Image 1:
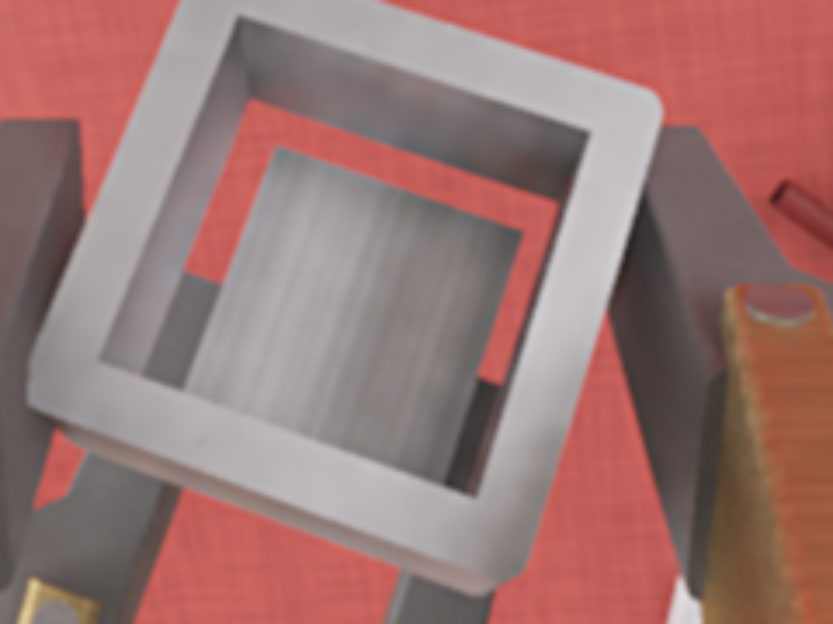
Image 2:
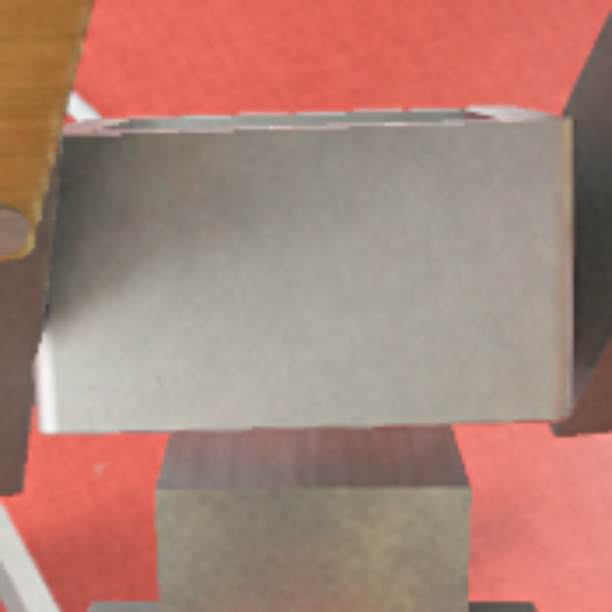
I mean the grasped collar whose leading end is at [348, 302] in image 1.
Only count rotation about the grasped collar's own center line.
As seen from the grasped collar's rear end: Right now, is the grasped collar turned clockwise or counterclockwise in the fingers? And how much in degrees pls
18.9° clockwise

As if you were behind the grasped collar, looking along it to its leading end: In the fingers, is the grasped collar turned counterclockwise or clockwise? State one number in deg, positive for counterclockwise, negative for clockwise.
-18.9
